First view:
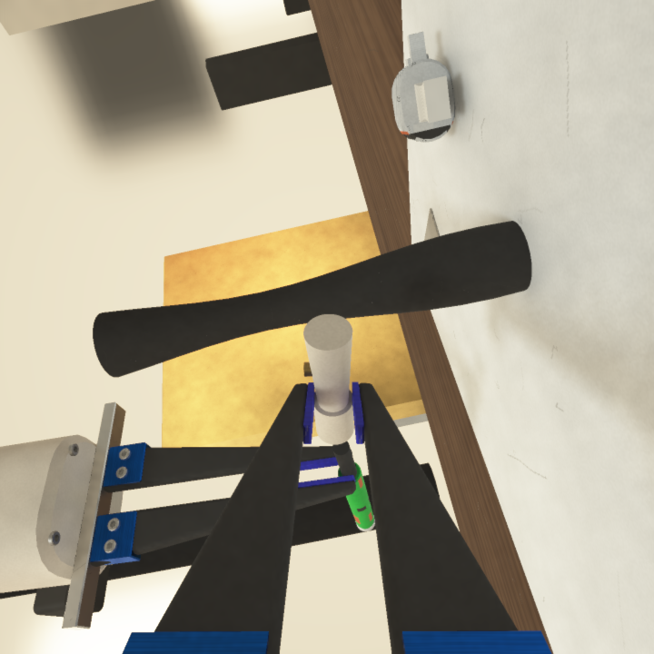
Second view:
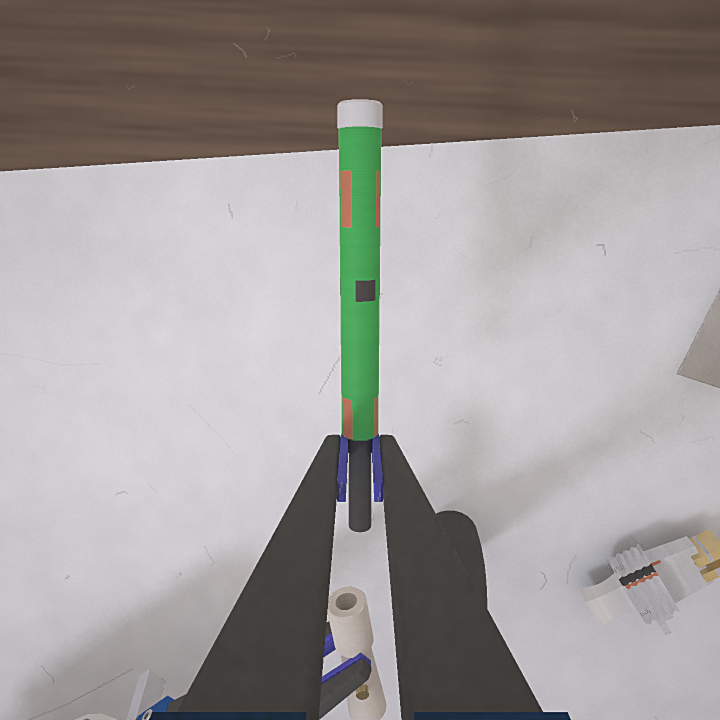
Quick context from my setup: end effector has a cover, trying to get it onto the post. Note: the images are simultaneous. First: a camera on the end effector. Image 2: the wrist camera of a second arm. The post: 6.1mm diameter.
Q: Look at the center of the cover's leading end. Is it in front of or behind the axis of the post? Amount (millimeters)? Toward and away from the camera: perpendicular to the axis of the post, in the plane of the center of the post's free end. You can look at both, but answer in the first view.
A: in front, 4.1 mm

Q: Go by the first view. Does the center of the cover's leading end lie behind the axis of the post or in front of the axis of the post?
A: in front

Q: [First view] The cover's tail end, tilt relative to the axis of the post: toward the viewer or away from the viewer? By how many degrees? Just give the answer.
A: away, 7°

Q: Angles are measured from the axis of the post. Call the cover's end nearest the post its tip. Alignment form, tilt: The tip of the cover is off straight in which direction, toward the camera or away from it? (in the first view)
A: The tip is off straight by 7° toward the camera.

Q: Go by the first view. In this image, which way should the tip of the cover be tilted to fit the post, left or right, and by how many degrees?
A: Right, 8 degrees
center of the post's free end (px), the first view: (340, 446)
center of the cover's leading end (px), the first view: (335, 428)
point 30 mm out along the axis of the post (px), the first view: (328, 410)
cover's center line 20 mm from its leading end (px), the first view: (332, 389)
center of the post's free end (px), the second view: (360, 525)
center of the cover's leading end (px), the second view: (346, 601)
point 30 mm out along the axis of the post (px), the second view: (360, 617)
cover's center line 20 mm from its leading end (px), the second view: (356, 651)
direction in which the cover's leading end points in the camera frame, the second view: [-0.14, -0.91, -0.38]
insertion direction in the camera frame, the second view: [0.00, -0.96, -0.29]
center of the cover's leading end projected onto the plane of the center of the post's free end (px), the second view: (345, 523)
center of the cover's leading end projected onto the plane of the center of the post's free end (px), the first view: (344, 457)

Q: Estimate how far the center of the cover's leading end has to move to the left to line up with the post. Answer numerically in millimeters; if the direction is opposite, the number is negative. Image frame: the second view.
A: -3.9

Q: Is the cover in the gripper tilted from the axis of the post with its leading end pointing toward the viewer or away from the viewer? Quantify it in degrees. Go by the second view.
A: toward, 6°
